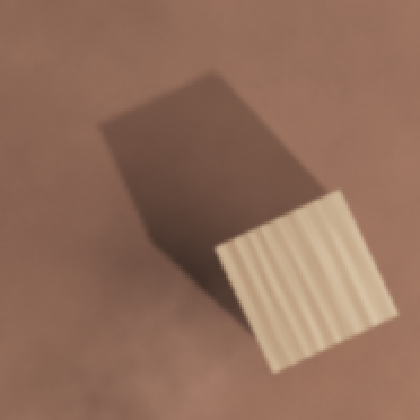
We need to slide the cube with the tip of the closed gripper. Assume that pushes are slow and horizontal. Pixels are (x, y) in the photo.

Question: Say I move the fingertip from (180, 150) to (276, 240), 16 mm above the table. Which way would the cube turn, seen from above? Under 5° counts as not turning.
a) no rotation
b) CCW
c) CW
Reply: a
